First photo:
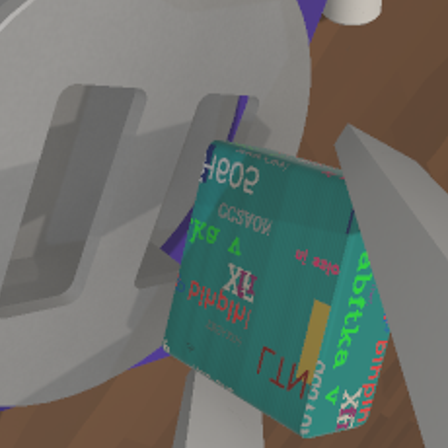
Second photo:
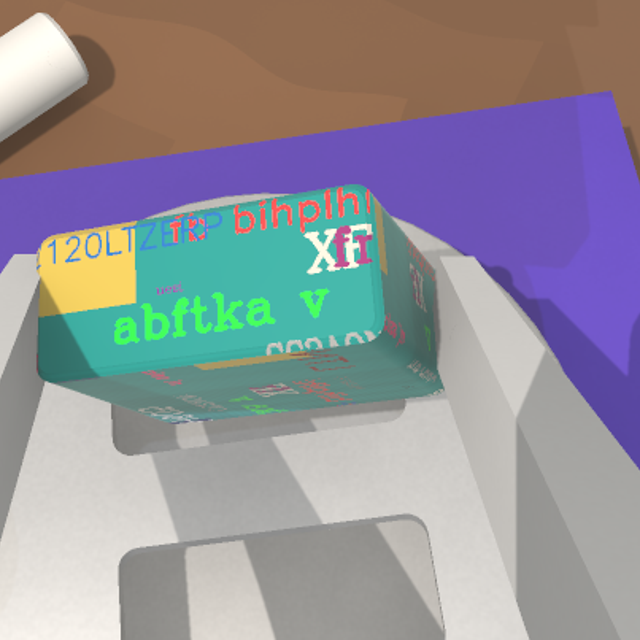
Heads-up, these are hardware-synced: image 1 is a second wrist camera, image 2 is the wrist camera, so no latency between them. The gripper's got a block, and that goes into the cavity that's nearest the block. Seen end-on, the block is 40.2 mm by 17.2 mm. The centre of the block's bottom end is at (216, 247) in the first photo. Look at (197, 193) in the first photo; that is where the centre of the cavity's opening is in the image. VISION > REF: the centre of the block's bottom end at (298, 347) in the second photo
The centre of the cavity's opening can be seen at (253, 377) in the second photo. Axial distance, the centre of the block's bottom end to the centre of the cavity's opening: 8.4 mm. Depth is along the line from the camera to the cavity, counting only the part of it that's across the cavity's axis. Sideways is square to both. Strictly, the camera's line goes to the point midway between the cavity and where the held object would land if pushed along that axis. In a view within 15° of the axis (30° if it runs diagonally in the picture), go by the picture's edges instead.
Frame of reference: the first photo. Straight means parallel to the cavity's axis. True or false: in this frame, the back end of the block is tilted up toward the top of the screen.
True

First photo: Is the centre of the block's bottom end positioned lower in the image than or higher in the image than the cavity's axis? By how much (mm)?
6.2 mm lower

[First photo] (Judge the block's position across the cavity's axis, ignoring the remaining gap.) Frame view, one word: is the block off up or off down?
down

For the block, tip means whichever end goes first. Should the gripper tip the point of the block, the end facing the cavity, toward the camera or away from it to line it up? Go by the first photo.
Toward the camera

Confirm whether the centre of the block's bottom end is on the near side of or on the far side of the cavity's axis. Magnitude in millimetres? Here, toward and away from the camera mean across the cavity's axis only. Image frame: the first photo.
3.3 mm to the far side

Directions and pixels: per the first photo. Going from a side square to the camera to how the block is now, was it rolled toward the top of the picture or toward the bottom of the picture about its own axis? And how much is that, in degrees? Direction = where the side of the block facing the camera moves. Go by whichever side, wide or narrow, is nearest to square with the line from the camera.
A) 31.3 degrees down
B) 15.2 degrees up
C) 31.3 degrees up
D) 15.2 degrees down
D

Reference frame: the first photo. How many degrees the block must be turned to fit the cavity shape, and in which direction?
5.0° counterclockwise

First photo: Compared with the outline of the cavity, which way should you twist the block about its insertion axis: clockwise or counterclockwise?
Twist it counterclockwise.
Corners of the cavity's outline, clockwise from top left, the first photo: (202, 92), (262, 96), (193, 277), (130, 291)
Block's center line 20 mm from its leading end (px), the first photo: (293, 281)
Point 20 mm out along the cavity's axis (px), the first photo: (274, 246)
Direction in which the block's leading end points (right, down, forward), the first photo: [-0.69, -0.22, 0.69]
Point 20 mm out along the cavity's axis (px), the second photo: (236, 321)
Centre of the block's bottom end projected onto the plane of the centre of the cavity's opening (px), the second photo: (302, 369)
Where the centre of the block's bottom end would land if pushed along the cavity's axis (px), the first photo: (185, 225)

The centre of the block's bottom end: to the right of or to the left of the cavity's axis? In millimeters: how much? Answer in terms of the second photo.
7.0 mm right

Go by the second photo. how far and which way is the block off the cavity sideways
7.0 mm right
